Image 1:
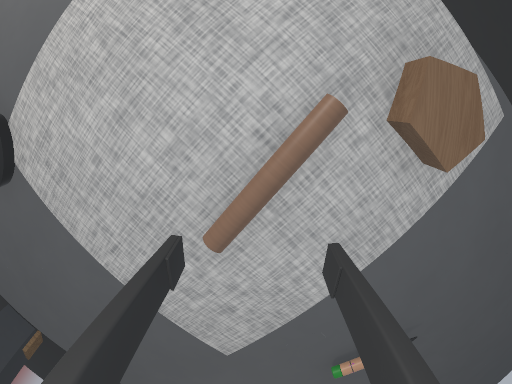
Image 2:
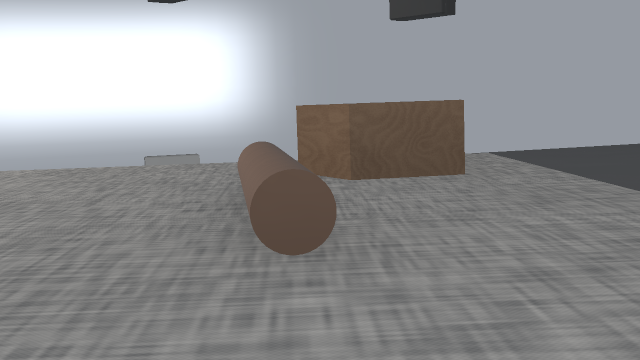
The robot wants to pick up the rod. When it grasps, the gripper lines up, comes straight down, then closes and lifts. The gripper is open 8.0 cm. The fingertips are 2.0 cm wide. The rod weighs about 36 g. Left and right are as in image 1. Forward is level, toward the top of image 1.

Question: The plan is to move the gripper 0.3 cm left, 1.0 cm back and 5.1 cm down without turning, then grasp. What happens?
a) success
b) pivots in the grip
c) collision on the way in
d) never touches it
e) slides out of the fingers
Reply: a

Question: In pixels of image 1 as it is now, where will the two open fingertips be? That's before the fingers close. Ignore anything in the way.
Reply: (200, 227) and (304, 232)
